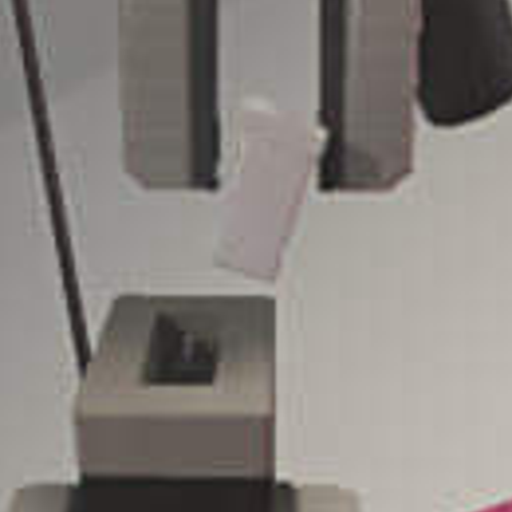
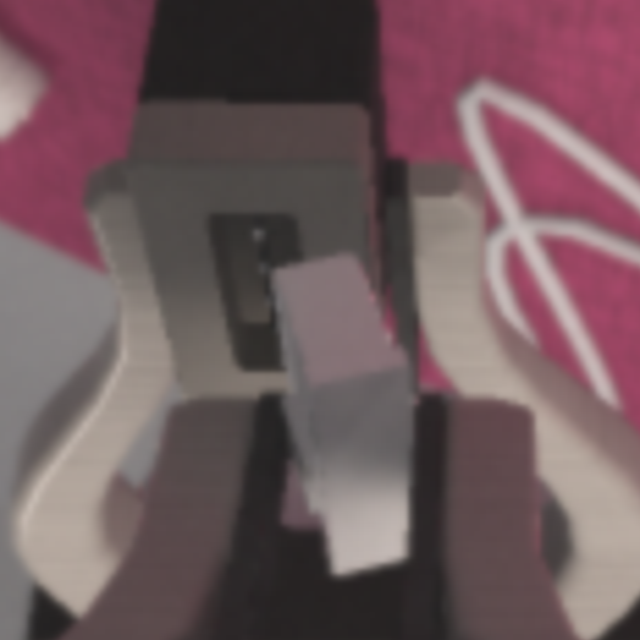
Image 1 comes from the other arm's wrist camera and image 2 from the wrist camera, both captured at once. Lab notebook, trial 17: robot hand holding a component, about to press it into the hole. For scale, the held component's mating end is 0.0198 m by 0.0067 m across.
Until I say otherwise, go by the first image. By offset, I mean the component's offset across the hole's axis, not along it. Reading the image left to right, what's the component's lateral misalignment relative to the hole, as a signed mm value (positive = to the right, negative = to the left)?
+6 mm

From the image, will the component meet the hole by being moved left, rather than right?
Yes

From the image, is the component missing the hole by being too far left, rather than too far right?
No

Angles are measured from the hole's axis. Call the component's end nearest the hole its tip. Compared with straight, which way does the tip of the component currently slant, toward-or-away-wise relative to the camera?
Toward the camera

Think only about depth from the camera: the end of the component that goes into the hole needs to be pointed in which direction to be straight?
Away from the camera

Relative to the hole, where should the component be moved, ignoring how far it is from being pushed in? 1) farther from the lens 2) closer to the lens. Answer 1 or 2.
2

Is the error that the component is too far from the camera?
Yes

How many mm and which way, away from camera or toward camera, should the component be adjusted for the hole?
3 mm toward the camera.

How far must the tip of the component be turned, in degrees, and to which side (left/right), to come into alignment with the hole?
18 degrees, right

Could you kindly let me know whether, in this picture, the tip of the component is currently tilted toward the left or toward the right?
The tip is tilted toward the left.

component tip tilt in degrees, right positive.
-18
